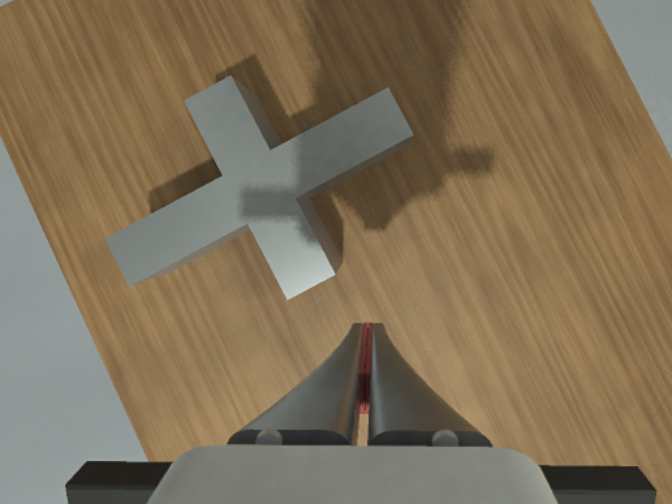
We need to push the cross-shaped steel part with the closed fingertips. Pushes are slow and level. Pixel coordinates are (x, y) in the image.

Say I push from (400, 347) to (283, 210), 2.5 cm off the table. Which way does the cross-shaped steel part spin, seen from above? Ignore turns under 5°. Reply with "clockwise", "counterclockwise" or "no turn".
no turn
